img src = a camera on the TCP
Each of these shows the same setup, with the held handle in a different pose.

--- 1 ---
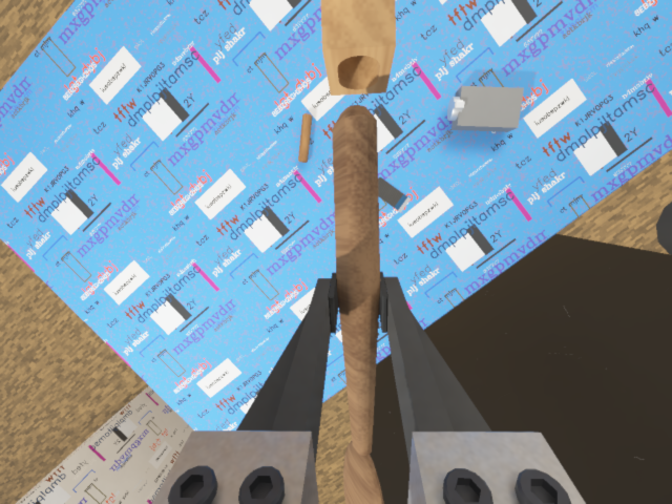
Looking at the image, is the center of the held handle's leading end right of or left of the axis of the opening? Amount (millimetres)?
left, 1.8 mm
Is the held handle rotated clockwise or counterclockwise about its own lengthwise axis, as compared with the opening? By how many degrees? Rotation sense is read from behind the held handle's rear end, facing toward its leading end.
clockwise, 27°
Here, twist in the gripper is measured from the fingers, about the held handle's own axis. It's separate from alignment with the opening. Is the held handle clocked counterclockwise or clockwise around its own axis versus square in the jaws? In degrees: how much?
clockwise, 27°
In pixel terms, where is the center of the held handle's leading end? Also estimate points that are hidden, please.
(353, 112)
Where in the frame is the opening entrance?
(358, 74)

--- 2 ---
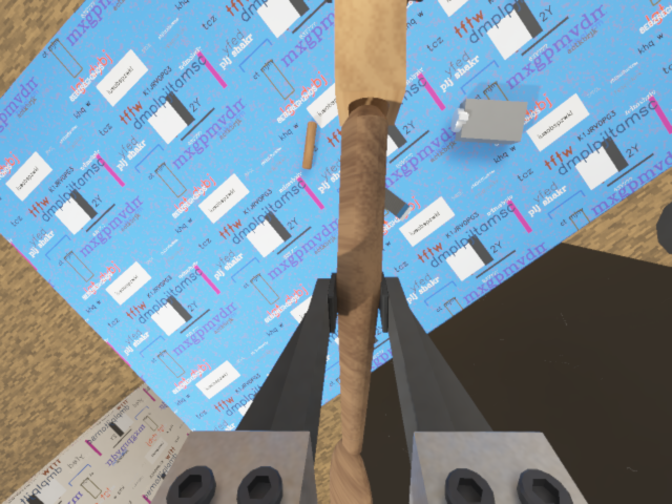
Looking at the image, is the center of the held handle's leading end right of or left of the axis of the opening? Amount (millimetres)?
left, 1.1 mm
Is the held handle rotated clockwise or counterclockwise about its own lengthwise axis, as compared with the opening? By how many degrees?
clockwise, 30°
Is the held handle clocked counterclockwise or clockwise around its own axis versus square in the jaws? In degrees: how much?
clockwise, 30°
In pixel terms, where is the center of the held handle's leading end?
(364, 111)
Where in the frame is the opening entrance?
(368, 111)

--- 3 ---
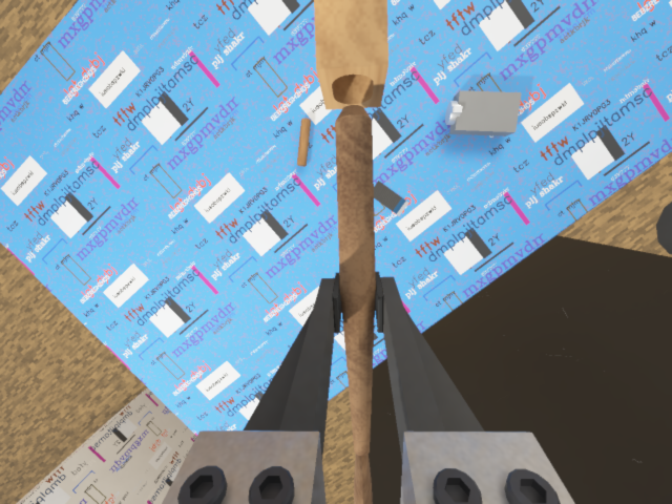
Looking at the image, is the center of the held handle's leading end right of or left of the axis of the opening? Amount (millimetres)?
0.0 mm
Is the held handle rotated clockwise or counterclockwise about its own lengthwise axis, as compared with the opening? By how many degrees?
0°
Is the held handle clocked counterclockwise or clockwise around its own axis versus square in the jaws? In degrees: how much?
0°
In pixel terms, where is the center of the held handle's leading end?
(353, 112)
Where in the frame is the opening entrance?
(352, 90)

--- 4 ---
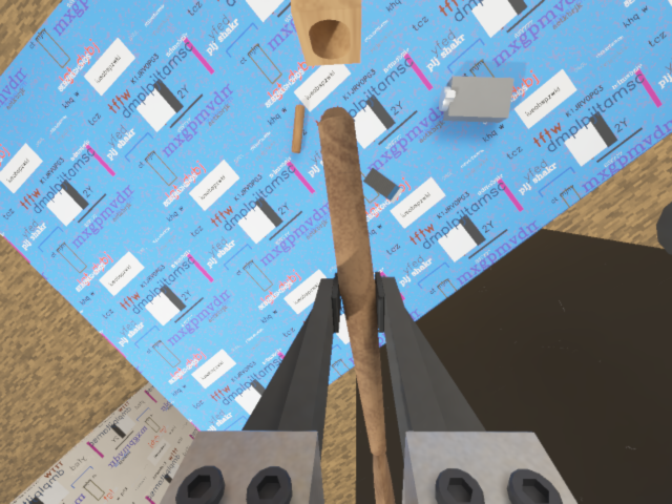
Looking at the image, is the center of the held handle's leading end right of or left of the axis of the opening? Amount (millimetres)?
right, 0.8 mm
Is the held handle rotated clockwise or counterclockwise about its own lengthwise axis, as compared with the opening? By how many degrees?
0°
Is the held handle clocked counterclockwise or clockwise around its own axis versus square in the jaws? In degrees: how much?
0°
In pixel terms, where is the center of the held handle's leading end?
(335, 114)
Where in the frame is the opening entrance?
(330, 41)

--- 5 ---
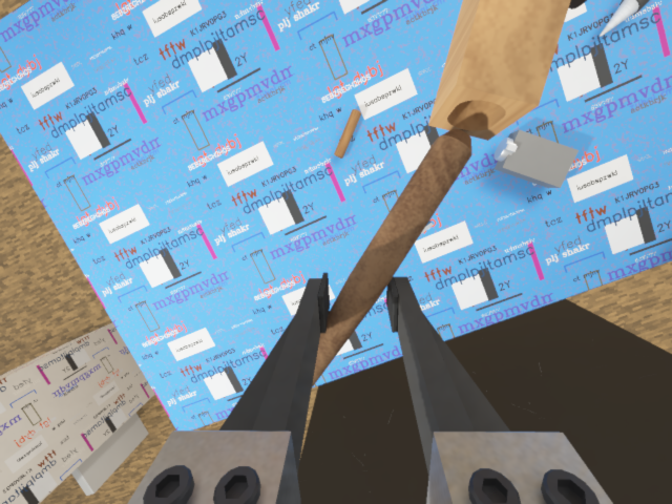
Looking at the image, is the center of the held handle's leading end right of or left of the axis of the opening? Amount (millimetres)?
left, 2.4 mm
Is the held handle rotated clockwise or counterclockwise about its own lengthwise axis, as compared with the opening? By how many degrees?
counterclockwise, 1°
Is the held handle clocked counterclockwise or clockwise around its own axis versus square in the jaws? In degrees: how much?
0°
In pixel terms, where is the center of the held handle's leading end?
(458, 137)
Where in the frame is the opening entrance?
(474, 117)

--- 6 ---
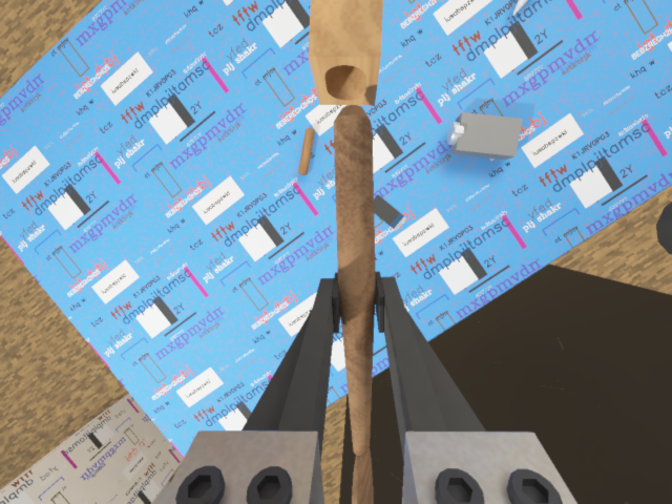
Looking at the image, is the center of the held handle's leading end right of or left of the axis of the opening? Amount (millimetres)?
right, 2.5 mm
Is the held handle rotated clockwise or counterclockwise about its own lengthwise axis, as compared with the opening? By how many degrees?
counterclockwise, 8°
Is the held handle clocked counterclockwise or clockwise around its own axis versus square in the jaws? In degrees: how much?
counterclockwise, 8°
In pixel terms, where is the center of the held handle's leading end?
(353, 112)
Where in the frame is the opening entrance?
(345, 84)

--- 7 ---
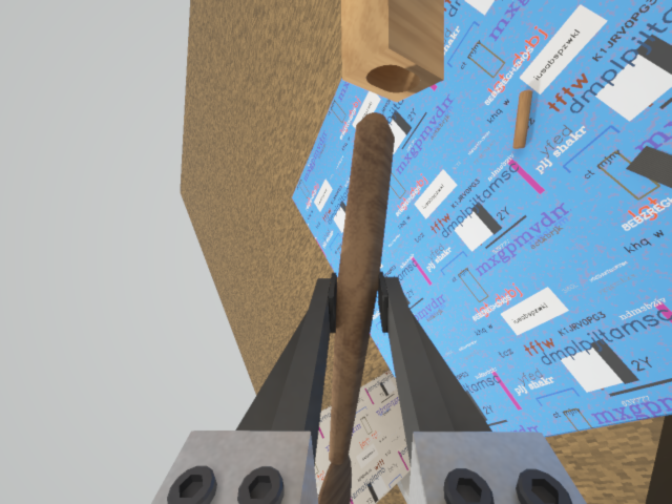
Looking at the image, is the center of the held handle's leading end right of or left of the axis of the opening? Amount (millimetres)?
left, 5.1 mm
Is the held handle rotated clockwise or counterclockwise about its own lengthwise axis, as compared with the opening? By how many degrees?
clockwise, 27°
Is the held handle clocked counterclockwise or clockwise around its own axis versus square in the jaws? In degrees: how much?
counterclockwise, 20°
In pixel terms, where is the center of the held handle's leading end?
(377, 120)
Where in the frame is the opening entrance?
(393, 80)

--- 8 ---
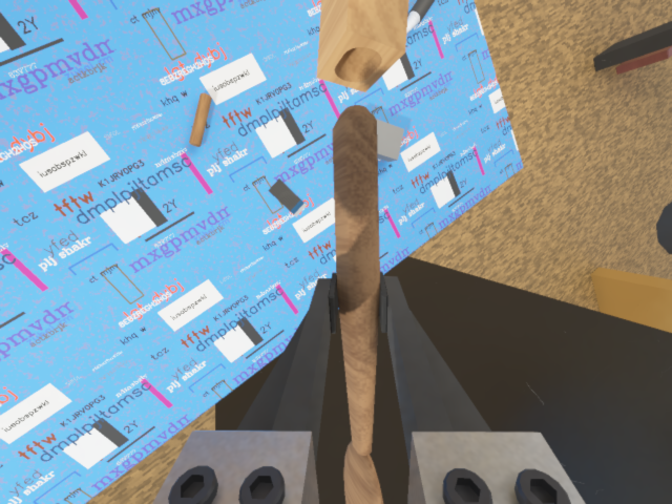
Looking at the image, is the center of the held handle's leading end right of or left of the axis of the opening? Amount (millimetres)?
left, 0.3 mm
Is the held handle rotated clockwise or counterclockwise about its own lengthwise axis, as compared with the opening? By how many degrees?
0°
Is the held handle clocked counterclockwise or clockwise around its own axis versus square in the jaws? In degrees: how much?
clockwise, 26°
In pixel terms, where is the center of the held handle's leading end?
(353, 112)
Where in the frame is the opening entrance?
(357, 66)
